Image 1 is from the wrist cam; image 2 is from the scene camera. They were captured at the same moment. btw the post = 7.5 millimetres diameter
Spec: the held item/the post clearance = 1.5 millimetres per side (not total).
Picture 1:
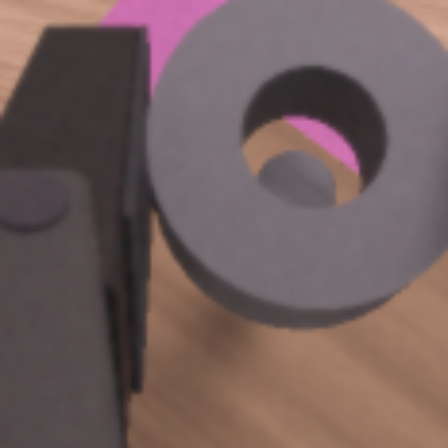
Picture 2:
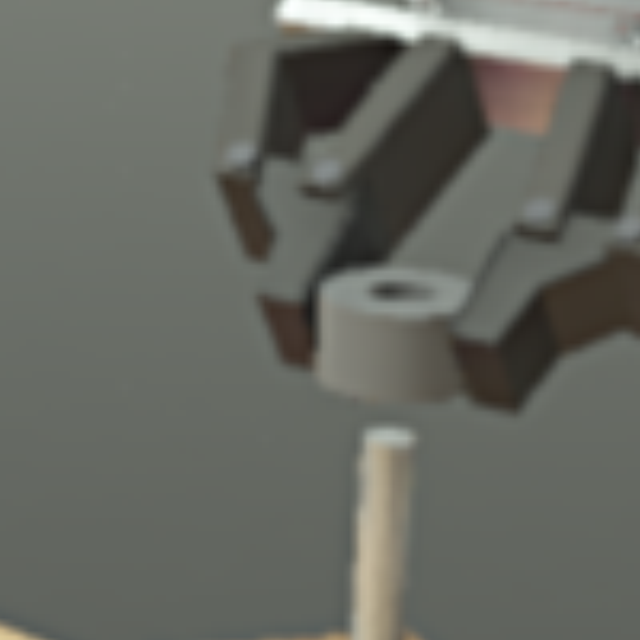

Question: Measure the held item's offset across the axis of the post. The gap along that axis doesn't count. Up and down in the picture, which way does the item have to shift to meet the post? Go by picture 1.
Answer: Up
